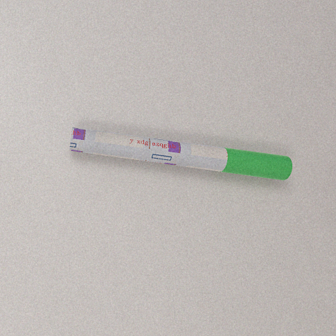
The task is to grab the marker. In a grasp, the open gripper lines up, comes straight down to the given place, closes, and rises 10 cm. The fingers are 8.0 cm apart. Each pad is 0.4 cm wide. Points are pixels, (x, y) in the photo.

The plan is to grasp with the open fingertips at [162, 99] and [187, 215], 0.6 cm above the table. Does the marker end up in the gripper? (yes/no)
yes
